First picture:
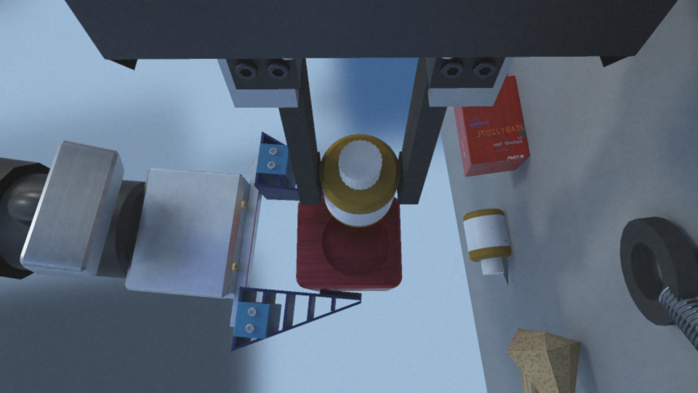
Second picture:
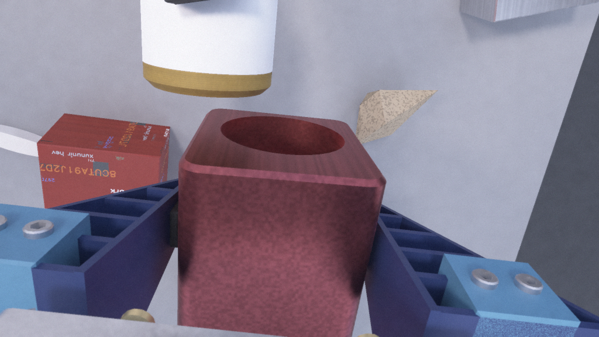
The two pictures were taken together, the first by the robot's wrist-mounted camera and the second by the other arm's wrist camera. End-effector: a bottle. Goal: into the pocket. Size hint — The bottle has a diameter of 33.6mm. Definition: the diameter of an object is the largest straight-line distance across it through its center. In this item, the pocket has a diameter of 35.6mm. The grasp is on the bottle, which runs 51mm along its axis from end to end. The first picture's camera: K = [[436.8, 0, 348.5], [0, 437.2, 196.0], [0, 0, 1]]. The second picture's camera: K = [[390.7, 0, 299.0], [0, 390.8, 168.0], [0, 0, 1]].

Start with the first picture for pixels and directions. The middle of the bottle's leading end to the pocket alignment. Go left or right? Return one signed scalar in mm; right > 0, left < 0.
-1
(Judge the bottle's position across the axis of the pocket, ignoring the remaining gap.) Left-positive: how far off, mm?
-1 mm
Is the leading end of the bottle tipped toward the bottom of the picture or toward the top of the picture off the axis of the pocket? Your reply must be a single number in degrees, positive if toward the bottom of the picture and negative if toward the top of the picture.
1
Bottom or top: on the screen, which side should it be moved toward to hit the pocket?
bottom
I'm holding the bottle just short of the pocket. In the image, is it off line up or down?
up
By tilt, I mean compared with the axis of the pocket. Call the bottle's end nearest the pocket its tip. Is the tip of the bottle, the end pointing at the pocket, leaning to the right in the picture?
No
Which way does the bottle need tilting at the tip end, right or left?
Right
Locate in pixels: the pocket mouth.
(356, 241)
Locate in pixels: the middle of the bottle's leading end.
(358, 194)
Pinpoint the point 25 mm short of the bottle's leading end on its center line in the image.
(359, 180)
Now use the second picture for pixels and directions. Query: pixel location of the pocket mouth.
(283, 133)
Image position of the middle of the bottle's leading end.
(209, 86)
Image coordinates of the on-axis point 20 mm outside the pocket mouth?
(291, 61)
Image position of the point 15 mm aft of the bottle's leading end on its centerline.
(210, 29)
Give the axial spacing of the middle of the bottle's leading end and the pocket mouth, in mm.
11
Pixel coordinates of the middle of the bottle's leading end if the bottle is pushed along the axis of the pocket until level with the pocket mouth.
(207, 124)
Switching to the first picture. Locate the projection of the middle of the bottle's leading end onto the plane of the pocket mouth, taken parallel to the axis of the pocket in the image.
(358, 199)
